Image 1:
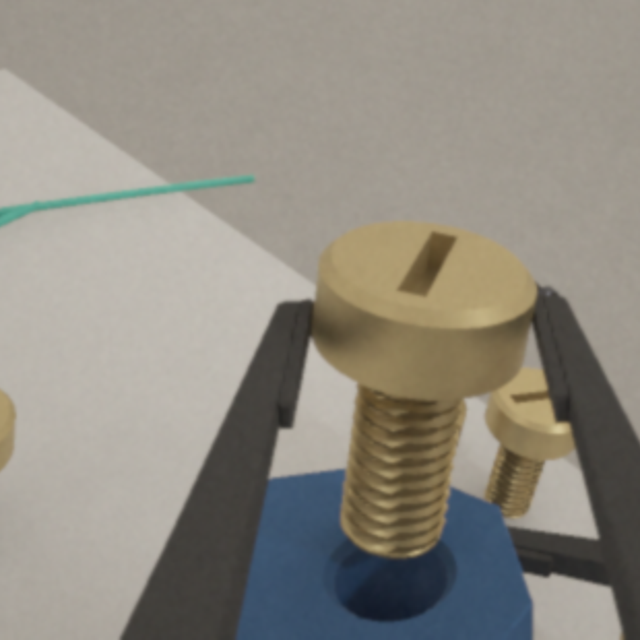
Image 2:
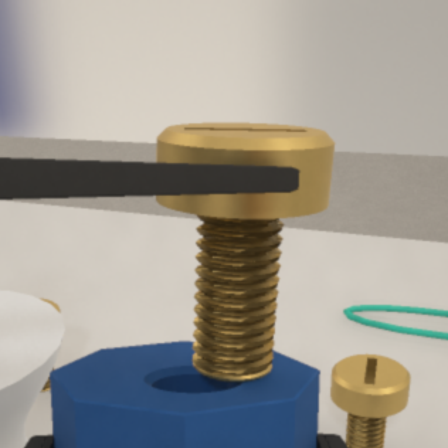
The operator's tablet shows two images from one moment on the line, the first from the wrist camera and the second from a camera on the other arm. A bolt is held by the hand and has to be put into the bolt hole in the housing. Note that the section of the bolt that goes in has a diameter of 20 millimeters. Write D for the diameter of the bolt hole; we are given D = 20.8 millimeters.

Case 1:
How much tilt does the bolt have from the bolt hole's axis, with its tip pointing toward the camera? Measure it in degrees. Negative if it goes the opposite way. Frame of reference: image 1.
-1
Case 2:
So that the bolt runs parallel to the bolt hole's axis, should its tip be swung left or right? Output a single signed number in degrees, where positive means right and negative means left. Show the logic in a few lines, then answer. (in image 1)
Tip at [391, 524]
50 mm back along its center line: [425, 290]
If it were straight, that would be at [376, 287]
The difference has a component of 48.0 px right
At about 5.73 px/mm, that's 48.0 / 5.73 = 8.4 mm
Its back end leans asin(8.4 / 50) = 10° that way, so its tip points left
Answer: 10
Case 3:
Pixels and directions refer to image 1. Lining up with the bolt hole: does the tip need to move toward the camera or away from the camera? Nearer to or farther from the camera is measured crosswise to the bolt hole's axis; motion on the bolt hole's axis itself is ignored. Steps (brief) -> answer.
Image 1: tip at [391, 524], bolt hole at [390, 570]
Image 2: tip at [232, 366], bolt hole at [194, 378]
Let g be the gap along the axis, d the offset away from image 1's camera, and s the offset to the right in image 1
s ≈ 0.7 mm
In image 1 it looks 8.1 mm out along the axis: 0.75 g + 0.66 d = 8.1
In image 2 it looks 9.3 mm across the axis (right is positive): 0.95 d + 0.32 s = 9.3
Solving: g = 2.4 mm, d = 9.6 mm
Answer: toward
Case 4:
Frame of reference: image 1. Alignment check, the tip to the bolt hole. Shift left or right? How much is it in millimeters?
0.7 mm left
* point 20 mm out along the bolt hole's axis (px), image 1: [384, 478]
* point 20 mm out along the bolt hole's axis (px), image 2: [193, 296]
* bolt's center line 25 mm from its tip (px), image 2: [237, 267]
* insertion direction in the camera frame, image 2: [0.01, 0.98, 0.22]
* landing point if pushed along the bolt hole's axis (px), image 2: [232, 375]
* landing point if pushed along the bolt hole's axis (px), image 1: [391, 535]
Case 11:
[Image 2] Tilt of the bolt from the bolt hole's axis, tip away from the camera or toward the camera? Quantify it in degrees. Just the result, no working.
9° away
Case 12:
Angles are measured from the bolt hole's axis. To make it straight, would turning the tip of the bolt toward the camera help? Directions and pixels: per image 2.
Yes
